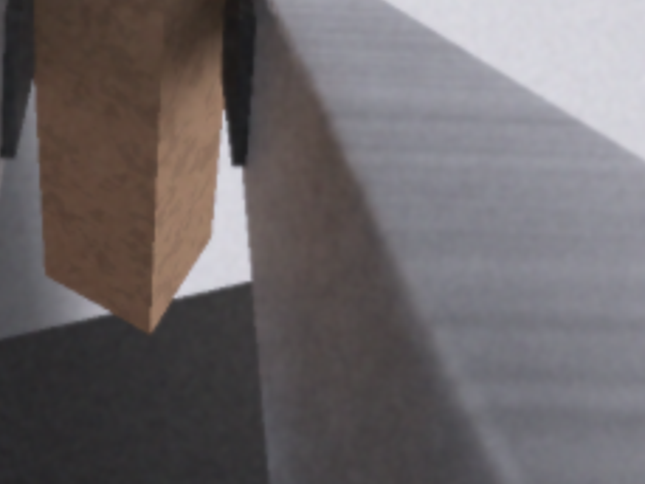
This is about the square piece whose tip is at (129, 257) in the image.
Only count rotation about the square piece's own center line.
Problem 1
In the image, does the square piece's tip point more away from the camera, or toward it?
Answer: Away
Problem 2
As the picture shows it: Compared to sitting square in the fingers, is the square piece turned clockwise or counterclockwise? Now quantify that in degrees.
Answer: Clockwise, 29 deg
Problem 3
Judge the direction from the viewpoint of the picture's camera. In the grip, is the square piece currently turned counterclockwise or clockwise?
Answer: Clockwise
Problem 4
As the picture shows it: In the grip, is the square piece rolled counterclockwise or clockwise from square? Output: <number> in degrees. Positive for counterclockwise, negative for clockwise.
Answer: -29
